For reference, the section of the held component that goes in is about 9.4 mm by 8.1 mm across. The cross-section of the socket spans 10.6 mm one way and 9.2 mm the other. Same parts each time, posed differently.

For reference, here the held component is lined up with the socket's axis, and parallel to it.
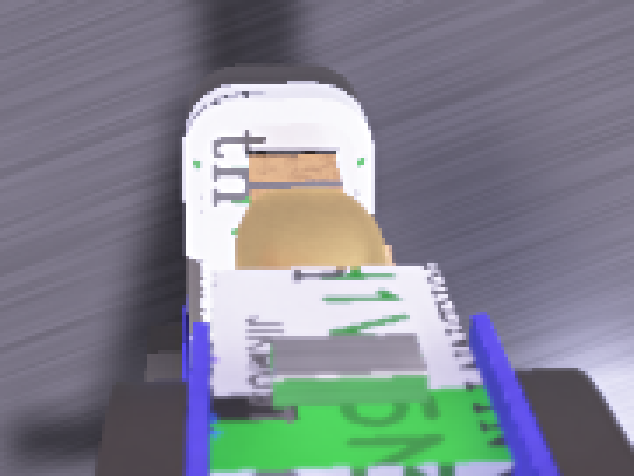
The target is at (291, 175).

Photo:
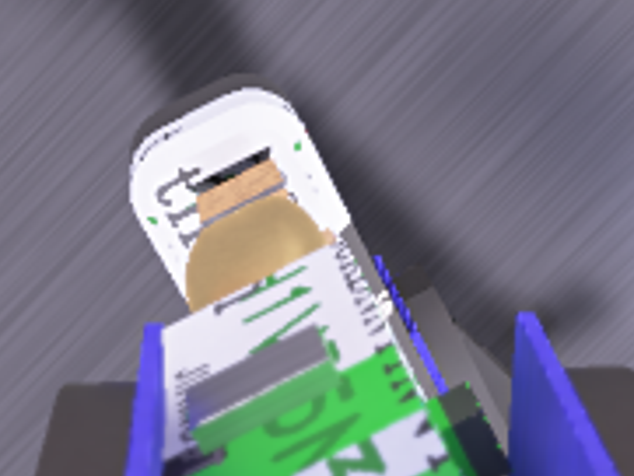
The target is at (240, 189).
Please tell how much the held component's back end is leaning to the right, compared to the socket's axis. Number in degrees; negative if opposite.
0
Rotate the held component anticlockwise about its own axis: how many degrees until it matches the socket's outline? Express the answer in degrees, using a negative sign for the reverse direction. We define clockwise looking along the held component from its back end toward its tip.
0
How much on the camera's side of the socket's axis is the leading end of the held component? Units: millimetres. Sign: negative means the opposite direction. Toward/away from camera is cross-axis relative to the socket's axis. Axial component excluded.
-0.1

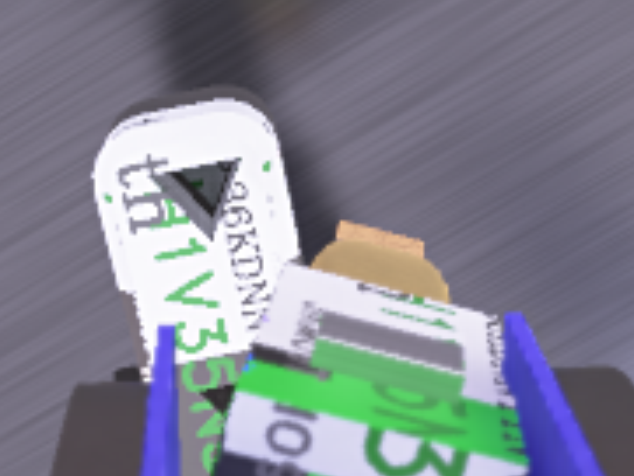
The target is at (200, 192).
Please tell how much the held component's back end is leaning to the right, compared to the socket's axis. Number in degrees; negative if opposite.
-7
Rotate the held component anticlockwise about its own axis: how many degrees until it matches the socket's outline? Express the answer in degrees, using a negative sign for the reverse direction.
24
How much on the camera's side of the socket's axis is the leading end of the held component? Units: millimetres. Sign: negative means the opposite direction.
-8.3

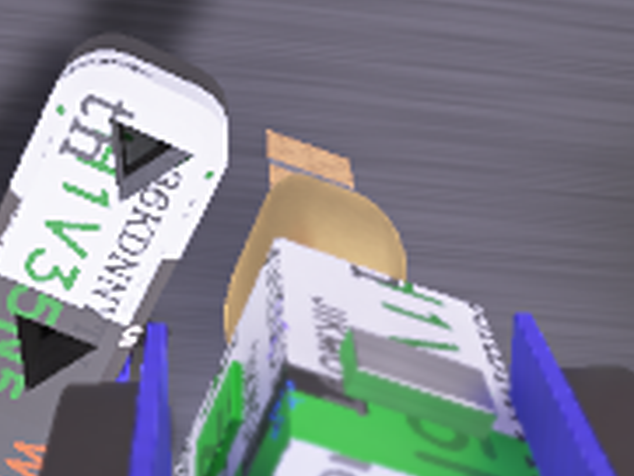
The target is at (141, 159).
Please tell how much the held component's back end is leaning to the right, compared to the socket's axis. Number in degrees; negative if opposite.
0
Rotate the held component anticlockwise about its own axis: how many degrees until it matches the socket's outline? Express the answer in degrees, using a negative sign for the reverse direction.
-5
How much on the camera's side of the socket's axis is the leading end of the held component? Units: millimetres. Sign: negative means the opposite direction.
1.4

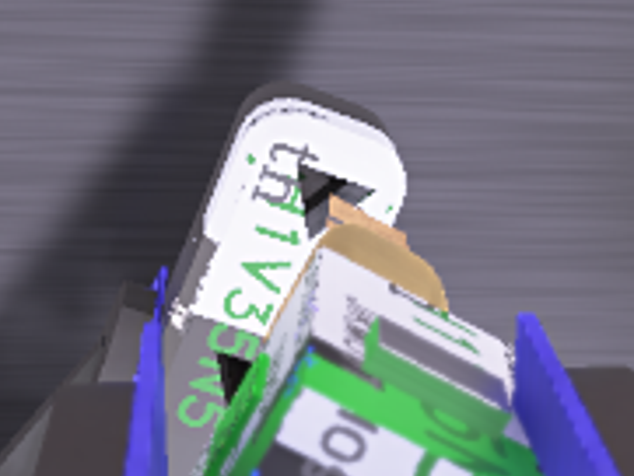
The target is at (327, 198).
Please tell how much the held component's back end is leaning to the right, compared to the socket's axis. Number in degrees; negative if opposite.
-5
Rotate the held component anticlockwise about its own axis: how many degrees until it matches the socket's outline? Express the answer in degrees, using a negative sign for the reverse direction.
6

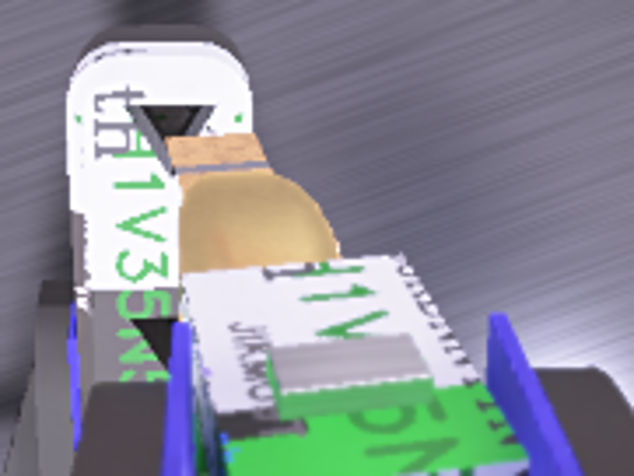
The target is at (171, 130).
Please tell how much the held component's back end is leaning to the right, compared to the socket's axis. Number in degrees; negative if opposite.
6
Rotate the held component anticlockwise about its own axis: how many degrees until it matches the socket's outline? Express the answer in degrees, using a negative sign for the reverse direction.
-1
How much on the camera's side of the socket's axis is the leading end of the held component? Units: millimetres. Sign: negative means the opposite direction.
-0.4

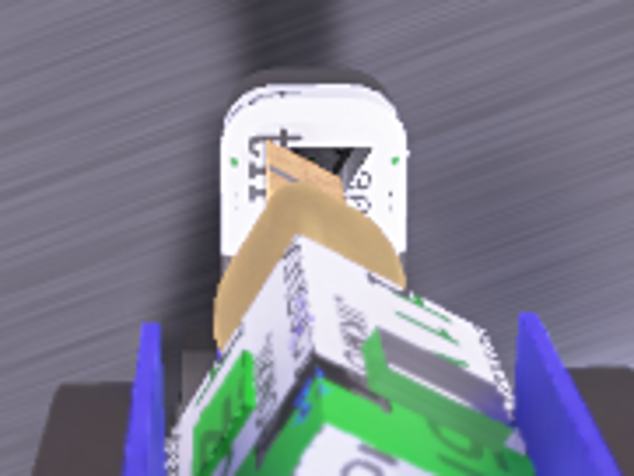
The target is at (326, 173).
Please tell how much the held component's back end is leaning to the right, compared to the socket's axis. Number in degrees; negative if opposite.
2
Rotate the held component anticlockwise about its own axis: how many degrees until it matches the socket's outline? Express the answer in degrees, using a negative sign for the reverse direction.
30
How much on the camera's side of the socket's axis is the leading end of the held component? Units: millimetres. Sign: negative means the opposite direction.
1.1
